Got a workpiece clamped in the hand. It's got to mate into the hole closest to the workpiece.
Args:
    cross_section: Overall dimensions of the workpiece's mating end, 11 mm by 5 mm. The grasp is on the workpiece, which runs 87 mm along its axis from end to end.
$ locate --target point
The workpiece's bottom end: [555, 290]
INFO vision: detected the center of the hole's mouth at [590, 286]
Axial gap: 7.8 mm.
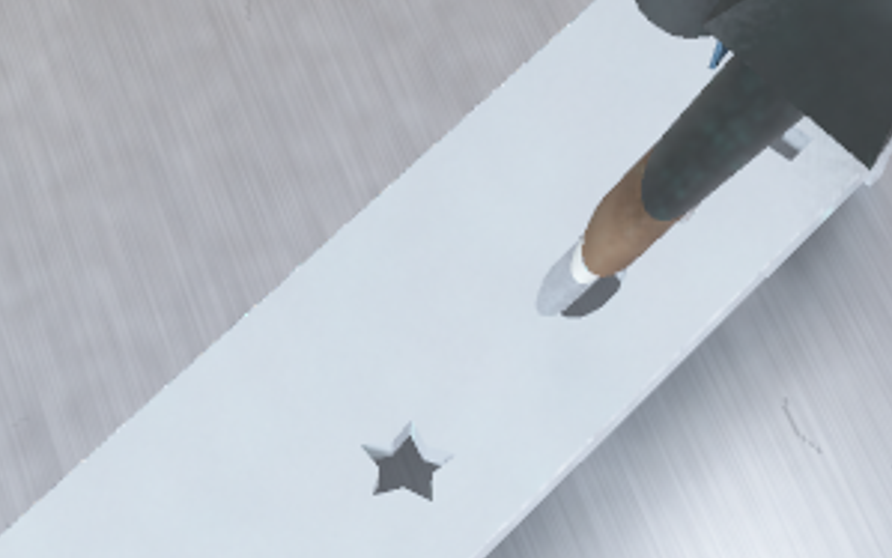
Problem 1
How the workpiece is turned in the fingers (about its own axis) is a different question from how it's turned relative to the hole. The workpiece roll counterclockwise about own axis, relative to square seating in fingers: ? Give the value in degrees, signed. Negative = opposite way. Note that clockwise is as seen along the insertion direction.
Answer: 0
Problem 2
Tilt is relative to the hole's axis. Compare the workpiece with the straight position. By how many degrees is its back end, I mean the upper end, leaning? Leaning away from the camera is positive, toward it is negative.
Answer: -9°
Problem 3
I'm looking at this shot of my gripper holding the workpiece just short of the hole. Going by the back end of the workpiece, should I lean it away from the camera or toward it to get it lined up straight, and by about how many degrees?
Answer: Away from the camera, 9°
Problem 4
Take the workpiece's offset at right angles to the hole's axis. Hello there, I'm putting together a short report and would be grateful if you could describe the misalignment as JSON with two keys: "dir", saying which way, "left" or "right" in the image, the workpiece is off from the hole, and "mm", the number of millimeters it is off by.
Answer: {"dir": "left", "mm": 4.5}
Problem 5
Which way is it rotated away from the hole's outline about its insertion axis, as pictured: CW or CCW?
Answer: CCW
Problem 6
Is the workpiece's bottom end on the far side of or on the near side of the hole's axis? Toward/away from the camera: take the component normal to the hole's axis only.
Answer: near side
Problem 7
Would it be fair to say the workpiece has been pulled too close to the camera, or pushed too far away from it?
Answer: pulled
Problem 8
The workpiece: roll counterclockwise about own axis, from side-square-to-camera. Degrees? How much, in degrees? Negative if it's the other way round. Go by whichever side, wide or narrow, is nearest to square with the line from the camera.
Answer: +10
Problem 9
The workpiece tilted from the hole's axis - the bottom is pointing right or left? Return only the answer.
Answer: left
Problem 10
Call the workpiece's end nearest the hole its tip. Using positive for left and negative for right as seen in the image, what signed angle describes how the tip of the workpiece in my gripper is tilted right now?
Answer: 19°
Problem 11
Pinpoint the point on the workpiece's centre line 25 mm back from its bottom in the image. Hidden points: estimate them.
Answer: [642, 205]
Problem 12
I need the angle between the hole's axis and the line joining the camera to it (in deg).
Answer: 38
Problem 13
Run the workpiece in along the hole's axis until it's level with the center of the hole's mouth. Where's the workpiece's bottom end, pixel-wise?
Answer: [547, 327]
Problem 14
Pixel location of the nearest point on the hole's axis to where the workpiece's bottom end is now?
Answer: [599, 249]
